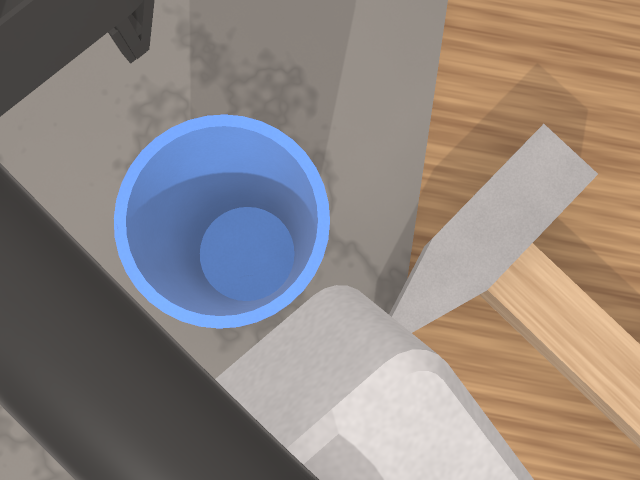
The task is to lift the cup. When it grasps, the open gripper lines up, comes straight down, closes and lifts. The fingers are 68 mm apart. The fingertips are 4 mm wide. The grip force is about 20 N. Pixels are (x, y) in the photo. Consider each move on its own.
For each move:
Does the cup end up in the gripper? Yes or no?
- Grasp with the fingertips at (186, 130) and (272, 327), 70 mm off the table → Yes
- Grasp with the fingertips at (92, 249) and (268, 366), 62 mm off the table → No
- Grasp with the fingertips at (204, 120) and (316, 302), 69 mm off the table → Yes
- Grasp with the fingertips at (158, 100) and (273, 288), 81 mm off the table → No
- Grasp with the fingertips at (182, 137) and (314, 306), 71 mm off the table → Yes
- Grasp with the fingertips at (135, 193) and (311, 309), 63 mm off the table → Yes
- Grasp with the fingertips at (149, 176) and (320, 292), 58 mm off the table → Yes
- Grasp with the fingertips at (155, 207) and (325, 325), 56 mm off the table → No
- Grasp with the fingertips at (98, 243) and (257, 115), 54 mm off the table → No
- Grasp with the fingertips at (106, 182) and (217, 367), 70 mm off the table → No
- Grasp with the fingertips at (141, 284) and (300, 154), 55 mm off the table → Yes
